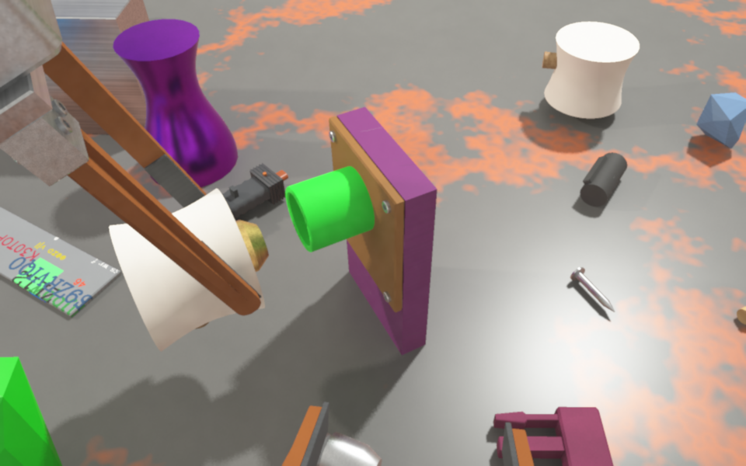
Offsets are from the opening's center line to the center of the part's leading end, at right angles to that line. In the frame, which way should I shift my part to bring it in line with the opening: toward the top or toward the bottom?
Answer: top

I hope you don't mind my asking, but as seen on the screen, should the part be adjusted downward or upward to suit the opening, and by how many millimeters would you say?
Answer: Upward, 2.8 mm

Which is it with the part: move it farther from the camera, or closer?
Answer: Move it closer to the camera, 8.6 mm.
